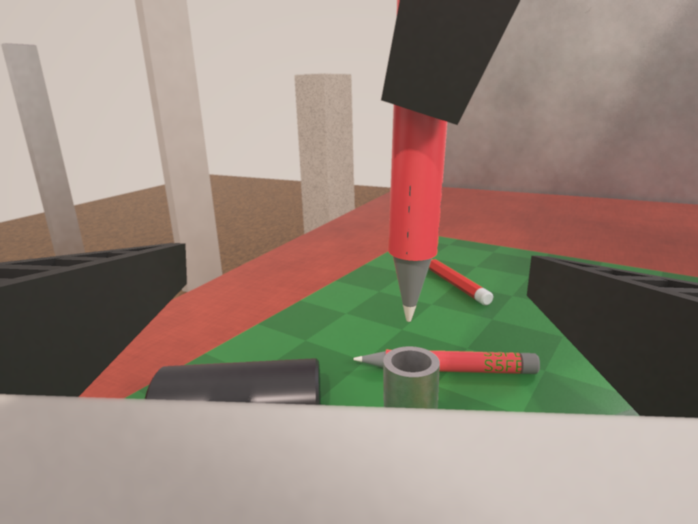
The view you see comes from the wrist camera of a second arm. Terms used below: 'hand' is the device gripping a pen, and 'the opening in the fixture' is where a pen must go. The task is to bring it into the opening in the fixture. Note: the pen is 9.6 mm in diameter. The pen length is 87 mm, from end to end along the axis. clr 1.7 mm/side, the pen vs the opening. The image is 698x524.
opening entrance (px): (411, 361)
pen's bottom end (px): (408, 320)
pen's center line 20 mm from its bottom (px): (413, 230)
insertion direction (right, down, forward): [0.03, 0.94, 0.35]
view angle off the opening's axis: 58°
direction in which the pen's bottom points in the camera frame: [0.00, 0.92, 0.39]
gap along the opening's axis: 36.5 mm
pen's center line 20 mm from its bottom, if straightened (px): (410, 229)
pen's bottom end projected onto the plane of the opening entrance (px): (406, 457)

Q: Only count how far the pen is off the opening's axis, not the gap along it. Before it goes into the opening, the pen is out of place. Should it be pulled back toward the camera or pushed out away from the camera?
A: Pushed out

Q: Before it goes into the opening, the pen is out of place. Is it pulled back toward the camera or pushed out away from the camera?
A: Pulled back

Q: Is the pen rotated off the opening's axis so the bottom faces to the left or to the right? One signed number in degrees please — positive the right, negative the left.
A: -2

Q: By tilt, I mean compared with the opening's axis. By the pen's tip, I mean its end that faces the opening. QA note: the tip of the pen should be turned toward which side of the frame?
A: Right
